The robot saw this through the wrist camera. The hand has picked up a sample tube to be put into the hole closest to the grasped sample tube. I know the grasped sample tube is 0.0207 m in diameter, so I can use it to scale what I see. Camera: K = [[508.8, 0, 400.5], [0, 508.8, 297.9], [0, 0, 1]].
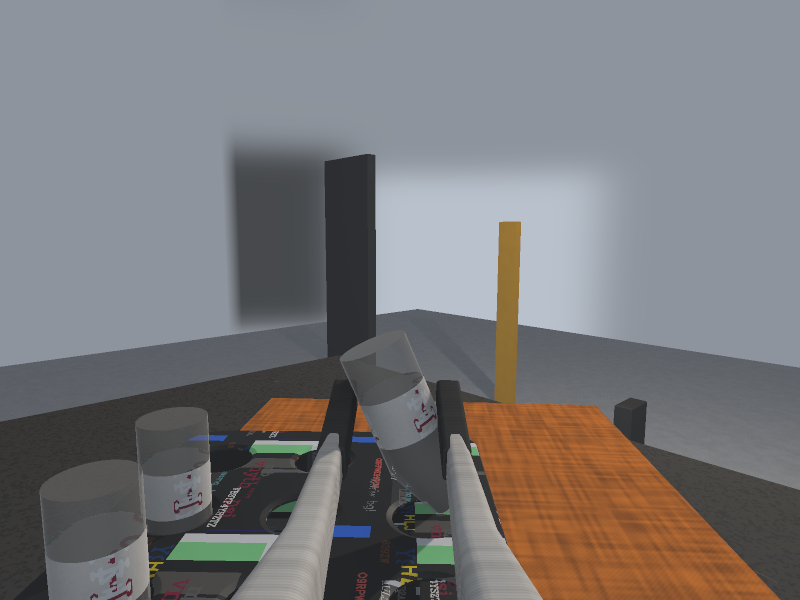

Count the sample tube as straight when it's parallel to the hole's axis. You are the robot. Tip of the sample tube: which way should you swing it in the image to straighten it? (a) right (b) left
b
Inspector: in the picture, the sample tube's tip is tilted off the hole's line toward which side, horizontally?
Right
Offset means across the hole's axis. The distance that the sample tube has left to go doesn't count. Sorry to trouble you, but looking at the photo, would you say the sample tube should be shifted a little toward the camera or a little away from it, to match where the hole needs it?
away
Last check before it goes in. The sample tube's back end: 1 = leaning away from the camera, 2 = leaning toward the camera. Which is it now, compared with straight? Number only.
2
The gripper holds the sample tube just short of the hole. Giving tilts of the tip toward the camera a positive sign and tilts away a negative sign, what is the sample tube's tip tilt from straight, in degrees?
-3°
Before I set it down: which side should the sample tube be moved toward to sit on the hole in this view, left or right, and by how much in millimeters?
Left, 5 millimeters
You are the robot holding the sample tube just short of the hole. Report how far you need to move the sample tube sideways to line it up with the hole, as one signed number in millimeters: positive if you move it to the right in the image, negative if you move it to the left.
-5 mm
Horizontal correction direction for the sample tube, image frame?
left
